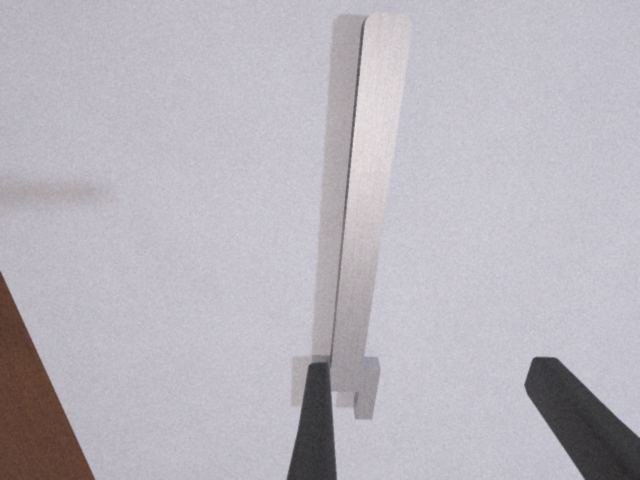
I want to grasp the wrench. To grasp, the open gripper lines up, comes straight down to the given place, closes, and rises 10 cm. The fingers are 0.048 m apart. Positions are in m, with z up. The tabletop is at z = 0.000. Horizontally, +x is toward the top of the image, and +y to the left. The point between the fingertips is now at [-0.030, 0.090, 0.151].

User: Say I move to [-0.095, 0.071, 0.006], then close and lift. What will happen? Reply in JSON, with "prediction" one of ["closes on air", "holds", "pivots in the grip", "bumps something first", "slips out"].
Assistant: {"prediction": "bumps something first"}
